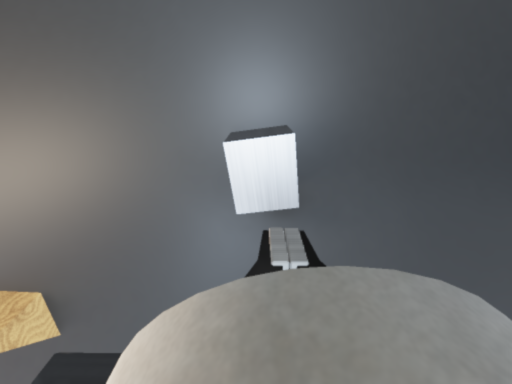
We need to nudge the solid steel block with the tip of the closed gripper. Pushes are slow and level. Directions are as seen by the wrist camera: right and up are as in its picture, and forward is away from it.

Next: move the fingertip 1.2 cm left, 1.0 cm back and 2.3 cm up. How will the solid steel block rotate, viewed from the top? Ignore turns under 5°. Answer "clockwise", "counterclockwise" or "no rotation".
clockwise
